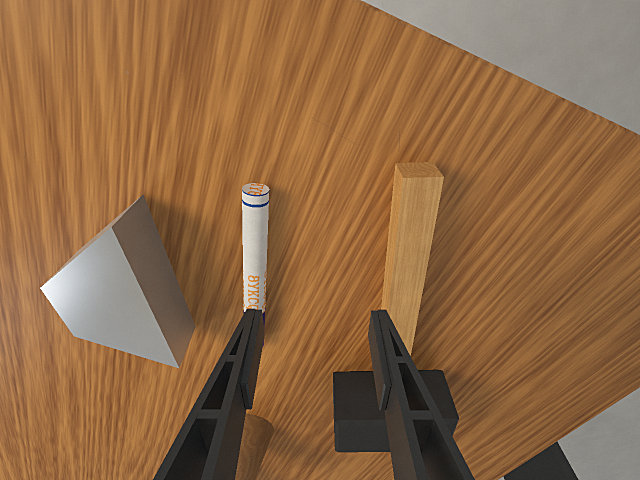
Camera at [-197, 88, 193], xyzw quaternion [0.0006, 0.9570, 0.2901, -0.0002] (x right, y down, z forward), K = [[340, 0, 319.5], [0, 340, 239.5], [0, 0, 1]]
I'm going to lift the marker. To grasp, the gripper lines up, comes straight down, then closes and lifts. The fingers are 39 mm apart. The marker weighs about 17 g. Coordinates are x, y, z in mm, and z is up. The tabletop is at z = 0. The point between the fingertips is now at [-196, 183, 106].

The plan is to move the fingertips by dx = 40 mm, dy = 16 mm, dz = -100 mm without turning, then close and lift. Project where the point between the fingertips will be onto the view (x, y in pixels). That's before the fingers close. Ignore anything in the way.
[254, 221]

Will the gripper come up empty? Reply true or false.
false

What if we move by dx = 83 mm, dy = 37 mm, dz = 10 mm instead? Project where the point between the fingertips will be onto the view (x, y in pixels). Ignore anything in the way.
[111, 404]

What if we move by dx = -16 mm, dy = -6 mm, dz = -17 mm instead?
[355, 279]
